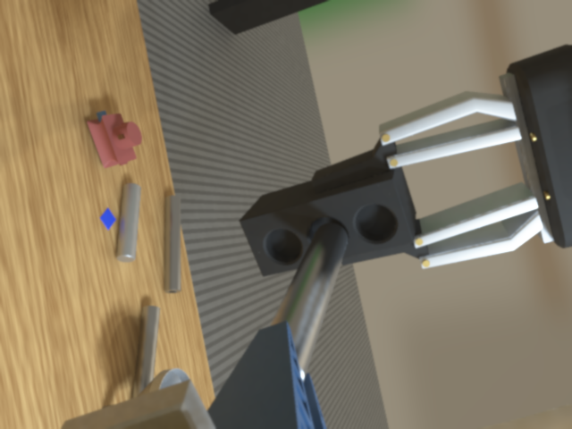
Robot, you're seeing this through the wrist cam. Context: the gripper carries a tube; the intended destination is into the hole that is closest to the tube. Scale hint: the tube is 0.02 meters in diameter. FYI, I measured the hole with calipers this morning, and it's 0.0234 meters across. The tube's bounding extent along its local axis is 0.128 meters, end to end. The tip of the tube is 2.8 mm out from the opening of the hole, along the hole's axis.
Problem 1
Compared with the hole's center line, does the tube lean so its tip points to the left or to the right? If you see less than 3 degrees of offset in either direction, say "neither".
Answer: neither

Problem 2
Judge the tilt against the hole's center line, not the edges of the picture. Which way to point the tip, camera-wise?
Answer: Toward the camera.

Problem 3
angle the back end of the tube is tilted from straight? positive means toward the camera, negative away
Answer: +2.5°
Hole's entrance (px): [327, 235]
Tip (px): [331, 238]
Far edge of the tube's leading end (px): [325, 252]
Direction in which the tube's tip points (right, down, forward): [0.24, -0.34, 0.91]
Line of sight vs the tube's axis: 24.2 degrees
